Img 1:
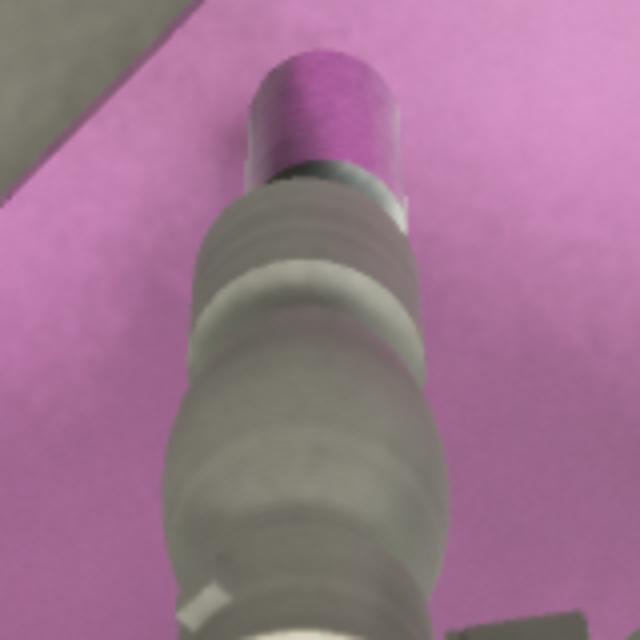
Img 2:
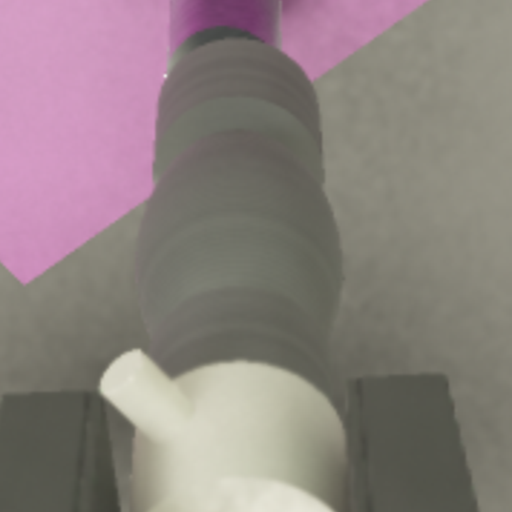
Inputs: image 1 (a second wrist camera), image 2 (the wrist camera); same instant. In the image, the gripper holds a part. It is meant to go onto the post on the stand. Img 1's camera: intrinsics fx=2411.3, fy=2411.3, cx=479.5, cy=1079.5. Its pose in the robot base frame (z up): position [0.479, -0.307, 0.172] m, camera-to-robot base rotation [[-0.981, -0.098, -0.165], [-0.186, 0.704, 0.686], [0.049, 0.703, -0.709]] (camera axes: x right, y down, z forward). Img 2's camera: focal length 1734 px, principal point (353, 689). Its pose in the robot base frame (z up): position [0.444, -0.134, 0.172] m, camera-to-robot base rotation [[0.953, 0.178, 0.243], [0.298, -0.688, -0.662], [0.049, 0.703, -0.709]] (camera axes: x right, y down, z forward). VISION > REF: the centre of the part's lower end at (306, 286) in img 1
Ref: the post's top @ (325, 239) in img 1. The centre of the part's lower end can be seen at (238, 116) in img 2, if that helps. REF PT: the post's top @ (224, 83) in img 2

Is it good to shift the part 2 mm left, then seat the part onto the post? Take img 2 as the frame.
Yes. It's already straight, so go ahead.
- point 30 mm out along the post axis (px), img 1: (327, 430)
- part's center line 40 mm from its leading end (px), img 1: (306, 569)
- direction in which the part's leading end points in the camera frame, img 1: [-0.05, -0.70, 0.71]
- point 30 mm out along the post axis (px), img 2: (223, 219)
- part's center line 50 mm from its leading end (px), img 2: (239, 380)
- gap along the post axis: 8 mm
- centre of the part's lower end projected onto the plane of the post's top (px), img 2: (238, 83)
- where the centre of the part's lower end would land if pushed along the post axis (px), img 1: (307, 240)

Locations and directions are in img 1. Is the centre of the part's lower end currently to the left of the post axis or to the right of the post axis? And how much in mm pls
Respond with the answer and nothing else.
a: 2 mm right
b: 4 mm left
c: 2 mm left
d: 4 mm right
c
